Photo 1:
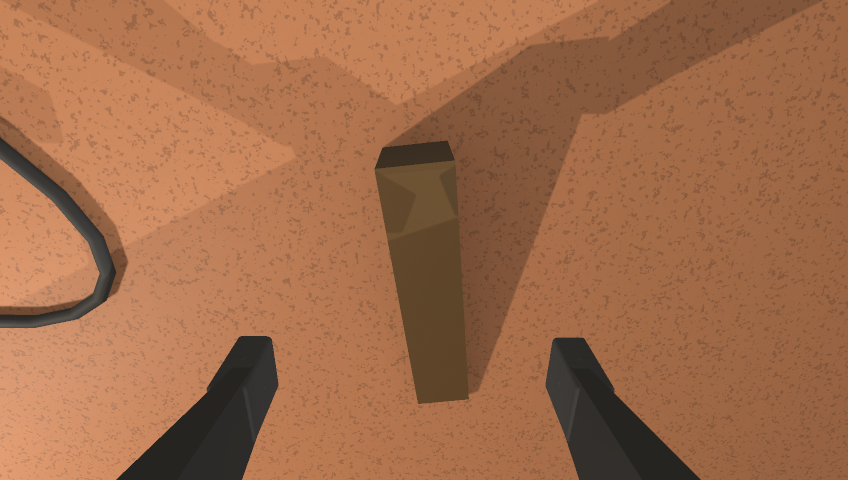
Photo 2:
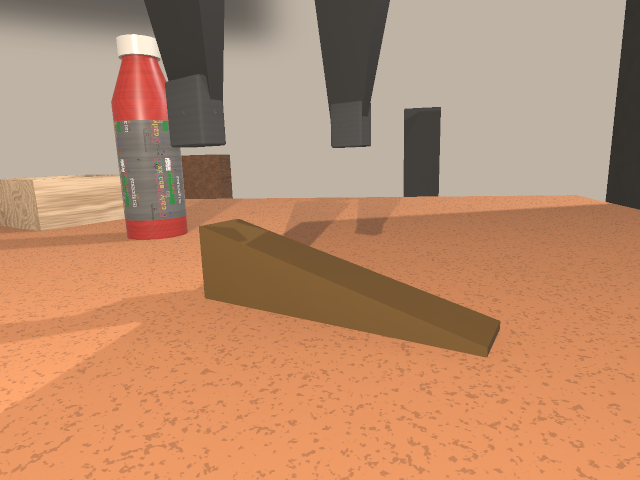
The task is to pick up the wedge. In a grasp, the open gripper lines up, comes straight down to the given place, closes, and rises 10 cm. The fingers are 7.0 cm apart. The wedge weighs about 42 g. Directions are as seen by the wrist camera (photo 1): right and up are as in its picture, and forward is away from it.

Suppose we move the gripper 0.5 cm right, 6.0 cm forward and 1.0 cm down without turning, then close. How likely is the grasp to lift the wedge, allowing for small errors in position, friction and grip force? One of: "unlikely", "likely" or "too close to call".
too close to call

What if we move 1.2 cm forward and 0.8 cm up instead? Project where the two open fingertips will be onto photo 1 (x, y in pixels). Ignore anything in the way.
(290, 322) and (536, 323)

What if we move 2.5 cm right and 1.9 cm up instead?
(374, 287) and (645, 289)

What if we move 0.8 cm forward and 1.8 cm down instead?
(286, 419) and (539, 419)

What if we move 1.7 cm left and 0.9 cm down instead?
(210, 397) and (483, 397)

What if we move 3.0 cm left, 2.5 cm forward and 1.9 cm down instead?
(208, 399) and (431, 400)

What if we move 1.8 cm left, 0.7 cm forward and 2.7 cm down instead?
(218, 453) and (475, 452)
